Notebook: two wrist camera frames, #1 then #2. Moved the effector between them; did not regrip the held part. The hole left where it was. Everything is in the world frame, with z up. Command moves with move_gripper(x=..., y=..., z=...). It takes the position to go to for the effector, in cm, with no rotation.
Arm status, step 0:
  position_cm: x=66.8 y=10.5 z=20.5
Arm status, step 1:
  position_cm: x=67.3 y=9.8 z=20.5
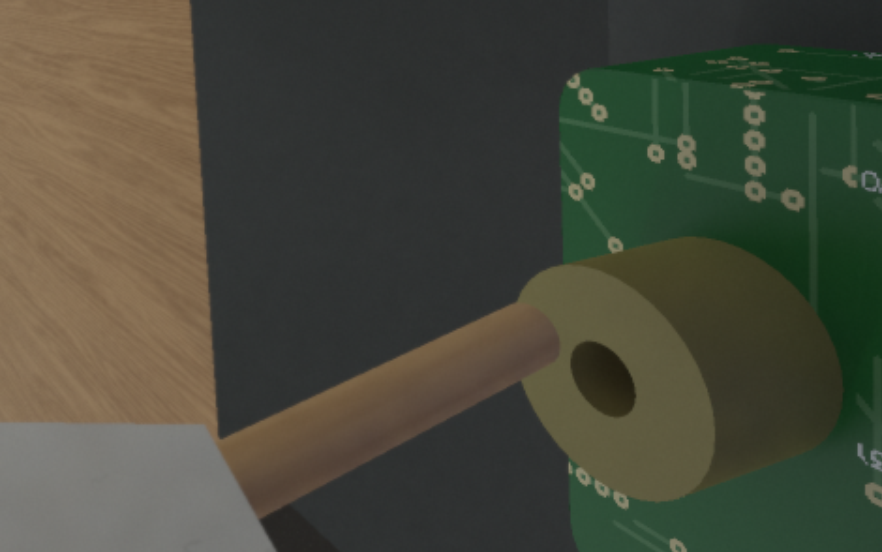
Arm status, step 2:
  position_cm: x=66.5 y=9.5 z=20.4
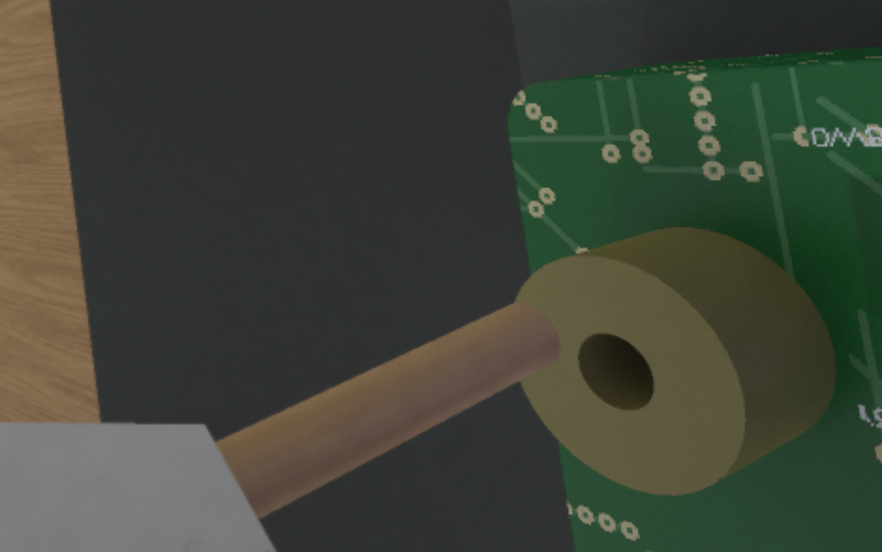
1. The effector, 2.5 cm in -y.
move_gripper(x=66.5, y=7.0, z=20.4)

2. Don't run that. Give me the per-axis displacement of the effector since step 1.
x=-0.8 y=-0.3 z=-0.1
